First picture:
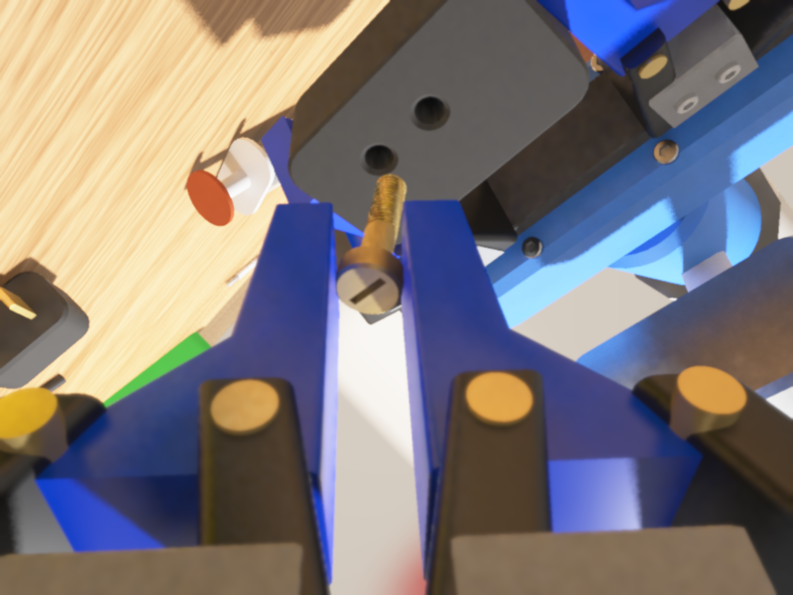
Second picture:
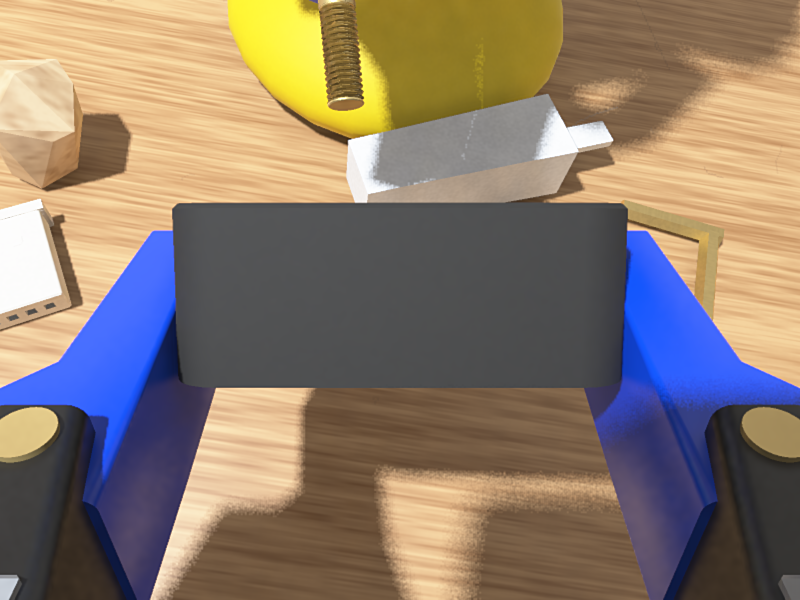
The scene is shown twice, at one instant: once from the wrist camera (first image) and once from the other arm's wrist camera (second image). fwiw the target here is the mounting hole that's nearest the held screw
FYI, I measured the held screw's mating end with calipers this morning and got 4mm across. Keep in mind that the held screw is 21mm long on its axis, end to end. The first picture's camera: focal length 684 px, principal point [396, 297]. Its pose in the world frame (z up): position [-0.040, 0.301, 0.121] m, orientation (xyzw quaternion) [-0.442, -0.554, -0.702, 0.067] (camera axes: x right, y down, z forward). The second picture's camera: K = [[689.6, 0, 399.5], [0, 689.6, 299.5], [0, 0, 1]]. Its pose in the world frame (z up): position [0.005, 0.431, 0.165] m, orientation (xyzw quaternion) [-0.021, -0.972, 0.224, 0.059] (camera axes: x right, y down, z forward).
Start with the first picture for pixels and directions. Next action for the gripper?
Swing the held screw's back end 9 deg right and 2 deg away from the camera, pivoting on its tip. Move the held screw 2 mm left and 3 mm away from the camera. Then slide it straight in.
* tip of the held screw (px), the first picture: [391, 186]
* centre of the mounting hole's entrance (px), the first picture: [379, 159]
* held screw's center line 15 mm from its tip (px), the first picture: [374, 259]
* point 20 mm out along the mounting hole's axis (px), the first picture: [383, 250]
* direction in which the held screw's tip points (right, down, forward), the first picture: [0.12, -0.68, 0.72]
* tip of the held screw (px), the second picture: [346, 105]
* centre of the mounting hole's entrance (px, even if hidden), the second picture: [318, 205]
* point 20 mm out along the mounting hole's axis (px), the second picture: [315, 7]
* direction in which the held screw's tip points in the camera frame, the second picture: [0.09, 1.00, -0.02]
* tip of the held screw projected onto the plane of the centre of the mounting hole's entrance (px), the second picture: [347, 205]
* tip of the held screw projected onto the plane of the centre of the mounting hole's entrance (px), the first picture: [388, 143]
